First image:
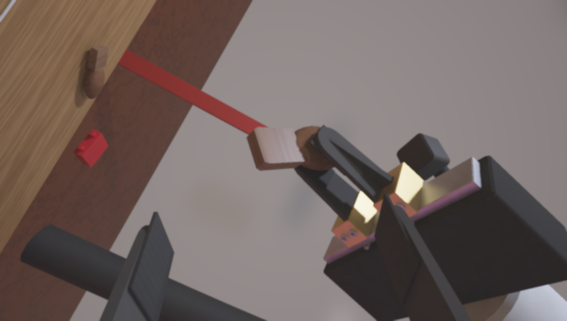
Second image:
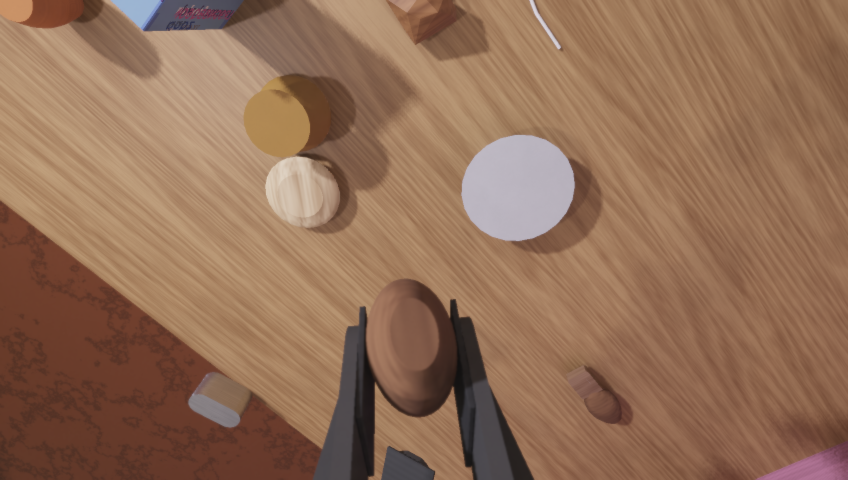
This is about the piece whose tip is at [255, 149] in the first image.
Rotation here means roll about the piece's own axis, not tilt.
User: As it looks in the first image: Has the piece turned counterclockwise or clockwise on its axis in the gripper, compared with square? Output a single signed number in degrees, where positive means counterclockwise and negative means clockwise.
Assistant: -6
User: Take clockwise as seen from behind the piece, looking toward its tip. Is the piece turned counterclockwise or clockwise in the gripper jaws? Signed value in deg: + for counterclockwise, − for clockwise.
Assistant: +6
